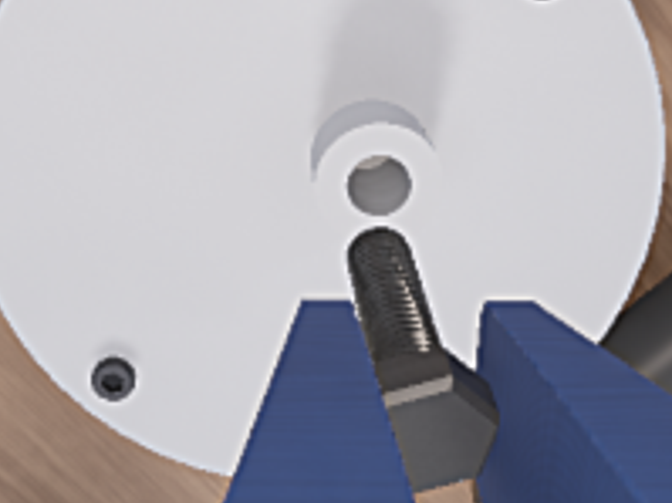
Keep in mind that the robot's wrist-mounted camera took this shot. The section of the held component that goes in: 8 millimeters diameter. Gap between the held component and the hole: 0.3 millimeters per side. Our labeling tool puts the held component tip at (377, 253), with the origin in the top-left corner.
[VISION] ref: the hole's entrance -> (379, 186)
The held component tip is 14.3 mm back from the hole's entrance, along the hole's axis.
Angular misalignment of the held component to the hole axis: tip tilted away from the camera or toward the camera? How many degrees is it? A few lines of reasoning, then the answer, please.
If it were straight, the held component would be seen about 24° from end-on
It's seen about 31° from end-on
Its back end leans 31 - 24 = 7° away from the camera, so its tip points toward the camera
So: 7° toward
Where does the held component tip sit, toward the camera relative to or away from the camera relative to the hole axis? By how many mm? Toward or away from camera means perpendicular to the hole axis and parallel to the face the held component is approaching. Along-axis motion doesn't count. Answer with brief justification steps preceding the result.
Tip at (377, 253), hole at (379, 186)
Gap along the axis ≈ 14.3 mm
Pushed straight in, it lands at (366, 211)
Its miss has a component of 21.1 px away from the camera
Scale that way ≈ 7.02 px/mm
Offset = 21.1 / 7.02 = 3.0 mm
So: 3.0 mm away
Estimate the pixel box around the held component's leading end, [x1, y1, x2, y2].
[346, 225, 408, 280]
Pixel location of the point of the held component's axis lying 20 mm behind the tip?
(404, 349)
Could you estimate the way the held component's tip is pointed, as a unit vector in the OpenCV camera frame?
[-0.05, -0.45, 0.89]
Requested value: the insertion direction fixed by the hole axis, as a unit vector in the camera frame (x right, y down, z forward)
[-0.01, -0.33, 0.94]
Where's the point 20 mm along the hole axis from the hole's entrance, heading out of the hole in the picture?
(397, 243)
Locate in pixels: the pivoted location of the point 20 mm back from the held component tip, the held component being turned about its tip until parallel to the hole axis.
(397, 328)
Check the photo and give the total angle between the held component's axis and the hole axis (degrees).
8
